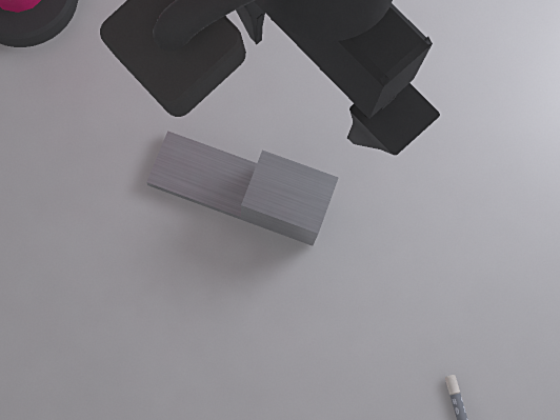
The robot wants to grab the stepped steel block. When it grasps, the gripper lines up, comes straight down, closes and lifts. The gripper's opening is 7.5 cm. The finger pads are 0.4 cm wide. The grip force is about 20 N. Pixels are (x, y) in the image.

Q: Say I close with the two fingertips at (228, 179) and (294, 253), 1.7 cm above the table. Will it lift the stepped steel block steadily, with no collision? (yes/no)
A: no
